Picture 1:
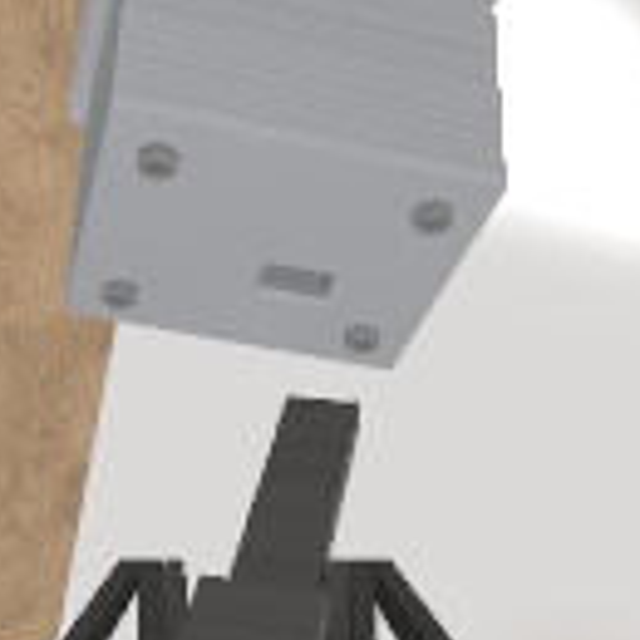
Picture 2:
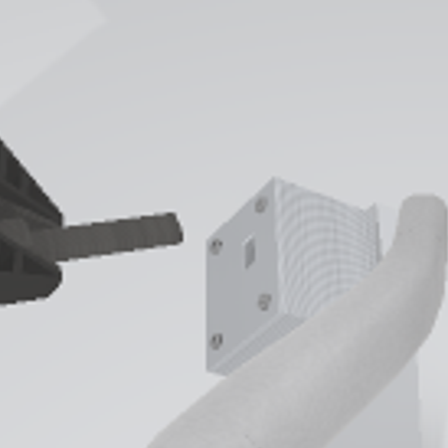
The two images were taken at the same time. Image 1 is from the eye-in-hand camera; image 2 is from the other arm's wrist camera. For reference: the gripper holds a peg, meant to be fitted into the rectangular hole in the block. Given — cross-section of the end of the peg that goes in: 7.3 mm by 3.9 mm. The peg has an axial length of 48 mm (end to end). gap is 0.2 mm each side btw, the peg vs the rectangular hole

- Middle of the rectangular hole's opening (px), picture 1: (295, 283)
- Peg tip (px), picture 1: (322, 415)
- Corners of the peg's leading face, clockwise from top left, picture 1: (287, 395), (360, 401), (358, 434), (286, 428)
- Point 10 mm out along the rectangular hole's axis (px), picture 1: (293, 360)
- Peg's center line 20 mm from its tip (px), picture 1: (290, 531)
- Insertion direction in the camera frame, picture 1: [0.05, -0.89, 0.45]
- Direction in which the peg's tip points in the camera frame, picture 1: [0.22, -0.60, 0.77]
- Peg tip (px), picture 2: (178, 227)
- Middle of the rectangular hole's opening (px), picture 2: (248, 252)
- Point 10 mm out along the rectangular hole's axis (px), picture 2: (212, 240)
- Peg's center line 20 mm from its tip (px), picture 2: (90, 240)
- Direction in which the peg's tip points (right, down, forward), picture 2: [0.86, -0.13, 0.49]
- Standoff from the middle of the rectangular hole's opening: 17.7 mm
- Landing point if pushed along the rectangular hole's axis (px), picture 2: (243, 248)
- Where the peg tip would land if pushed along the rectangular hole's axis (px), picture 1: (324, 274)
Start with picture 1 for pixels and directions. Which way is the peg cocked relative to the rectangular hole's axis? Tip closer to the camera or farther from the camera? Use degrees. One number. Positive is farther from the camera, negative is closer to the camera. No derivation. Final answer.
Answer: 26
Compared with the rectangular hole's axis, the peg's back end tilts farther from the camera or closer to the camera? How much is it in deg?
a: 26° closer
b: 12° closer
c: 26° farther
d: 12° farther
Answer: a
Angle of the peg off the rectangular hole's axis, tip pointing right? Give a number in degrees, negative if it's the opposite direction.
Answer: 8
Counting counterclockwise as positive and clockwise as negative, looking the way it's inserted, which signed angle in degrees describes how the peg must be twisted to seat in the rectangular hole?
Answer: -18°
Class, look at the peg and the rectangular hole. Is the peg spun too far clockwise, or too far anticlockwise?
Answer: anticlockwise
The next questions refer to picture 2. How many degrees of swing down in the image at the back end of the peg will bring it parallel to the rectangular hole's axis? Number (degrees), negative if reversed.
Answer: -26
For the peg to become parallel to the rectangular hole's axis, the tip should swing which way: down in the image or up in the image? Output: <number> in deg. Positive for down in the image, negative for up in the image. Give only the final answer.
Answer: 26
